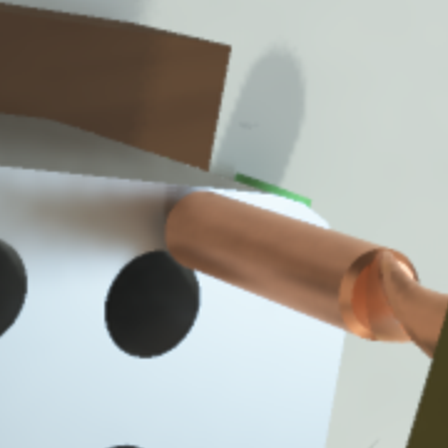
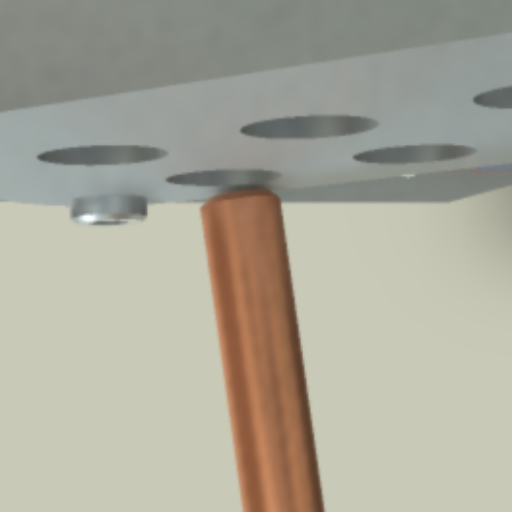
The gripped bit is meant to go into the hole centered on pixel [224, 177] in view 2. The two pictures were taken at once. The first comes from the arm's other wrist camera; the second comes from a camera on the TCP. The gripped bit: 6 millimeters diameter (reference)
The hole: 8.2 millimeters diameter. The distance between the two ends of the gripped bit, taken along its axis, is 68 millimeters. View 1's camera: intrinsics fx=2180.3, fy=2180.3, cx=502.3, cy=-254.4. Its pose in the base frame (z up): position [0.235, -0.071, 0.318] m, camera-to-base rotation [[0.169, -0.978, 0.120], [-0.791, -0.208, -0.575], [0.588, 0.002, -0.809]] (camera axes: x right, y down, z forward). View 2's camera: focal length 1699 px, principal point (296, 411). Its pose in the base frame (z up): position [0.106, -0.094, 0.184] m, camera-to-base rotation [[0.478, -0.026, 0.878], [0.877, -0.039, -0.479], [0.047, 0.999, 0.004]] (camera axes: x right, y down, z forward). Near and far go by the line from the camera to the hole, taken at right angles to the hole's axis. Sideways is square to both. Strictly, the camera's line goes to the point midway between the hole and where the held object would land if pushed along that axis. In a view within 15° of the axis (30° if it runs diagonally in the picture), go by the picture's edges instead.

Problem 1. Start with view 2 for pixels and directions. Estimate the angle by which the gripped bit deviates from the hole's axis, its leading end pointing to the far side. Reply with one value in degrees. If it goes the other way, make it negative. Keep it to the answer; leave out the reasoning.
1
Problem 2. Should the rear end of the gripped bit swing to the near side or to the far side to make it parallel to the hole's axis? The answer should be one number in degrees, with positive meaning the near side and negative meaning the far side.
-1
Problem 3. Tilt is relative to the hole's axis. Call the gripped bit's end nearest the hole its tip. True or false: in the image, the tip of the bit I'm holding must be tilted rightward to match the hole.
True
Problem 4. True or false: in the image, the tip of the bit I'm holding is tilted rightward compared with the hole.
False
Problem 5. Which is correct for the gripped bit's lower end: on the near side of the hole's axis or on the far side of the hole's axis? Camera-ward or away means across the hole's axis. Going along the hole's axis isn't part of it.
far side
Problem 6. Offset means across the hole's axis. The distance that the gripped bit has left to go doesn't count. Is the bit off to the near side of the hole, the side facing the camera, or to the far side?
far
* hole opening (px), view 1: (153, 304)
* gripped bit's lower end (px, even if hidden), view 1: (198, 228)
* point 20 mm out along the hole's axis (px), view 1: (285, 364)
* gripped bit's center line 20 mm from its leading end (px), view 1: (312, 269)
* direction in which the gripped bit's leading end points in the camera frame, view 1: [-0.52, 0.05, 0.85]
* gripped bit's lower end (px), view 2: (238, 195)
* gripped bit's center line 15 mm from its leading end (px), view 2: (267, 396)
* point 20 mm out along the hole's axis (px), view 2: (237, 462)
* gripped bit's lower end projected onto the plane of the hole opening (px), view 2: (238, 189)
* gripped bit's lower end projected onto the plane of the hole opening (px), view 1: (195, 227)
